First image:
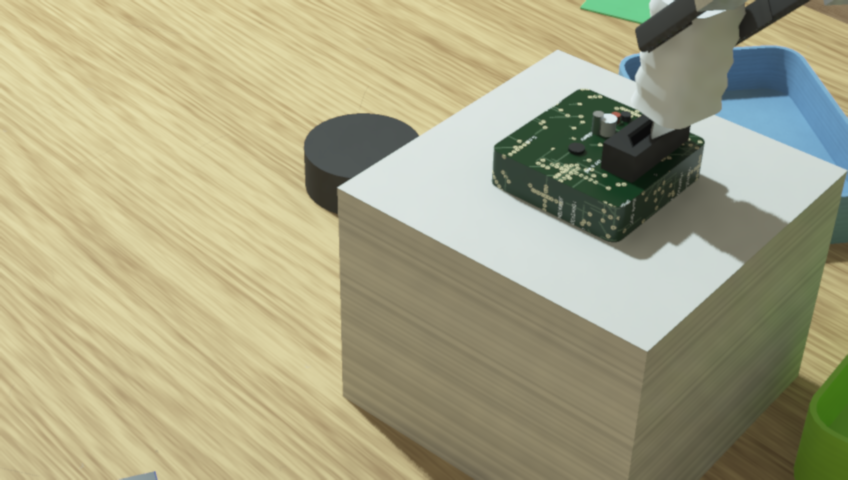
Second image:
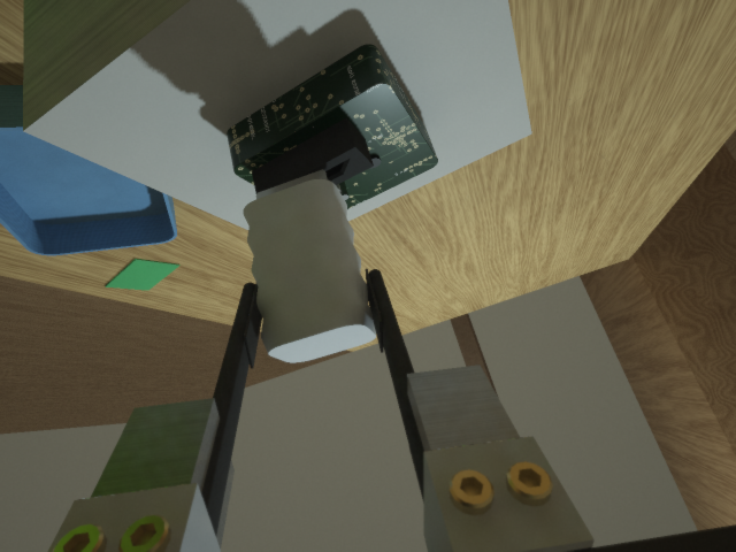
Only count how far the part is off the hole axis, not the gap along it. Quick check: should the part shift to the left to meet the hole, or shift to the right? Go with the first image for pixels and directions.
It should shift to the left.

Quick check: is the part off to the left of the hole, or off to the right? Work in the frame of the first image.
It's off to the right.

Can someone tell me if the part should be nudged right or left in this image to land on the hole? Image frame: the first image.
It should be nudged left.

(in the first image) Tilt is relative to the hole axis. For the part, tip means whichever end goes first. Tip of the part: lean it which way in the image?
Right

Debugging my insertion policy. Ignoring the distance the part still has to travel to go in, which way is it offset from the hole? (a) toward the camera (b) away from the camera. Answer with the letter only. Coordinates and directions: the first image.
b

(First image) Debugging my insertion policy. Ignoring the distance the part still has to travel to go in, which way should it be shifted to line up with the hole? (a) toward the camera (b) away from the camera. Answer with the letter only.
a

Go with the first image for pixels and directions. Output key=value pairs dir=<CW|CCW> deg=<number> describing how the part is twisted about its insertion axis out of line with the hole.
dir=CW deg=12.5

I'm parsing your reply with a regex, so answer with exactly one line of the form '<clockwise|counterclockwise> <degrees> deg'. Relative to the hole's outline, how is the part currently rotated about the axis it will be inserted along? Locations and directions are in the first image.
clockwise 12.5 deg

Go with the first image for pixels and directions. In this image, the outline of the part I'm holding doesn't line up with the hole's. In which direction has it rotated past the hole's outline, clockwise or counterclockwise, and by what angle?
Clockwise, 12.5°.

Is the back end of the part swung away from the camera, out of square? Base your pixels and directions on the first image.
No

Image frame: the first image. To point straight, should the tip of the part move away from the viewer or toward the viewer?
toward
